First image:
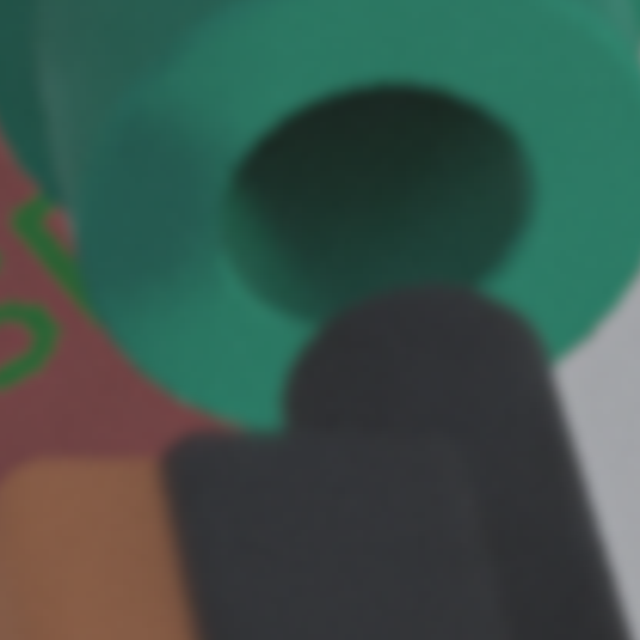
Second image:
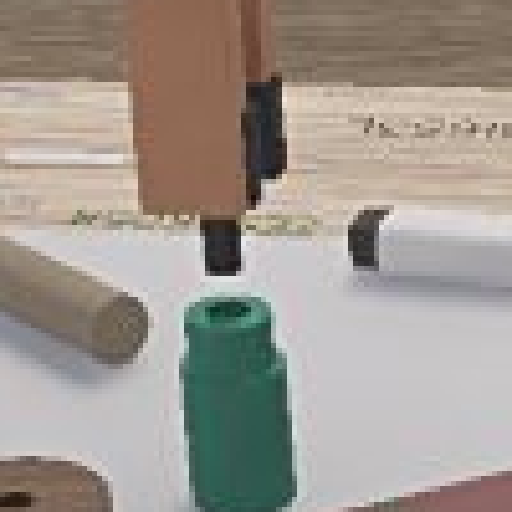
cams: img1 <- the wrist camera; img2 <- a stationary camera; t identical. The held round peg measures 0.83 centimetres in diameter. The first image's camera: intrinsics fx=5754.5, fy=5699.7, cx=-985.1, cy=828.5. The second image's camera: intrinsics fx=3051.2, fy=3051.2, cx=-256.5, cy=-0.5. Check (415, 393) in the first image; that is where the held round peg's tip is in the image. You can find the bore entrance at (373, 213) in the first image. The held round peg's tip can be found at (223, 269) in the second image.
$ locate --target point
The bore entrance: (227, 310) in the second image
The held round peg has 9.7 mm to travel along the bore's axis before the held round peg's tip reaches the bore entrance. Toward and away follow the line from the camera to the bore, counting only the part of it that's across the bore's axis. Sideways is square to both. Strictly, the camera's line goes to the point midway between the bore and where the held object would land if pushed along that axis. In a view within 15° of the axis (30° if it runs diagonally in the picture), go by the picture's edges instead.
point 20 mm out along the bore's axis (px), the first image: (478, 601)
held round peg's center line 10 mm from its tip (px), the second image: (219, 226)
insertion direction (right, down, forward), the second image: [0.13, 0.95, 0.30]
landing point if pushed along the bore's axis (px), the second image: (227, 311)
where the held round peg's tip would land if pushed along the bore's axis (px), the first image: (367, 213)
